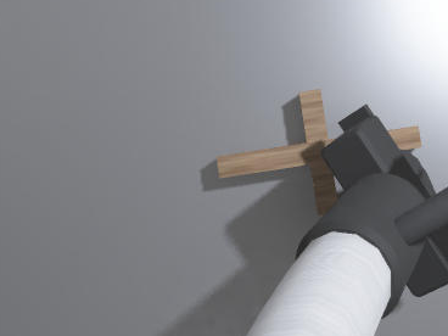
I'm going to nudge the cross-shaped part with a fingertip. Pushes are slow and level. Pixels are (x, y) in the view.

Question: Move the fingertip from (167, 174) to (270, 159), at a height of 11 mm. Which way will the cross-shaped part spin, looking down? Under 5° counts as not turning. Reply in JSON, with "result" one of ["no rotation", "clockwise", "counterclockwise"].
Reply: {"result": "no rotation"}
